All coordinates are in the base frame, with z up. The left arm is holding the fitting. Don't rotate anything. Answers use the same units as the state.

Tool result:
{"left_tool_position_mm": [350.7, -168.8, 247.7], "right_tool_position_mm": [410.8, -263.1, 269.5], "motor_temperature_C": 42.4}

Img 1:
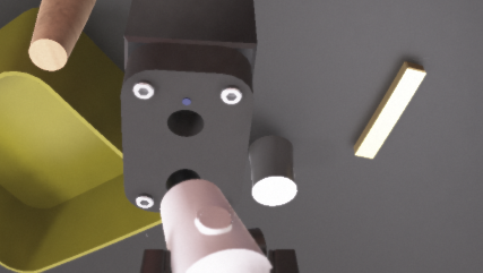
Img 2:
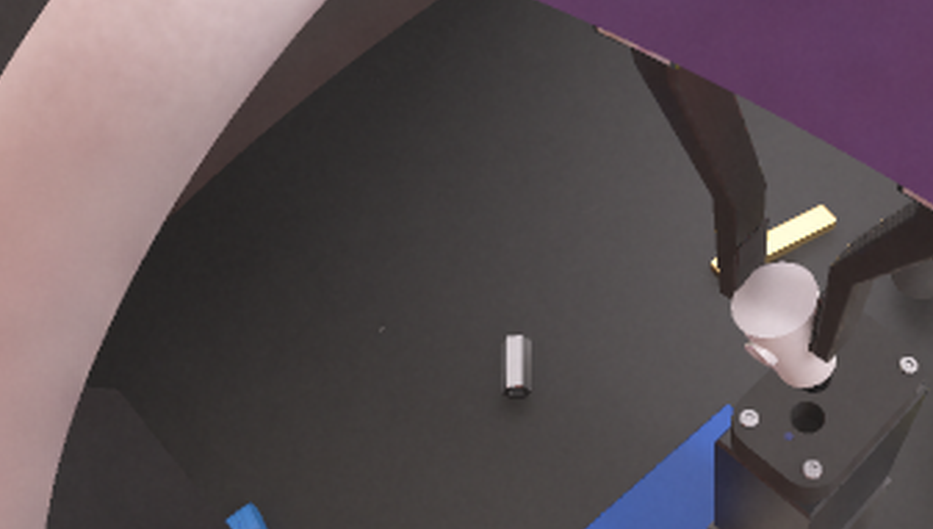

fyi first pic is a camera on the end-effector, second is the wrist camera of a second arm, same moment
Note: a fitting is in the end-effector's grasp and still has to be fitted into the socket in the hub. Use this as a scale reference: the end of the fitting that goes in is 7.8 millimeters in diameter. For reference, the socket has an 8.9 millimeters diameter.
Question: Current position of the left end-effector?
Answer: [350.7, -168.8, 247.7]

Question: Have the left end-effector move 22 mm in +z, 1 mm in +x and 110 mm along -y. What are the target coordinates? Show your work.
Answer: Now at [350.7, -168.8, 247.7]
Move by [1.0, -110.0, 22.0]
x: 350.7 + 1.0 = 351.7
y: -168.8 - 110.0 = -278.8
z: 247.7 + 22.0 = 269.7
So: [351.7, -278.8, 269.7]
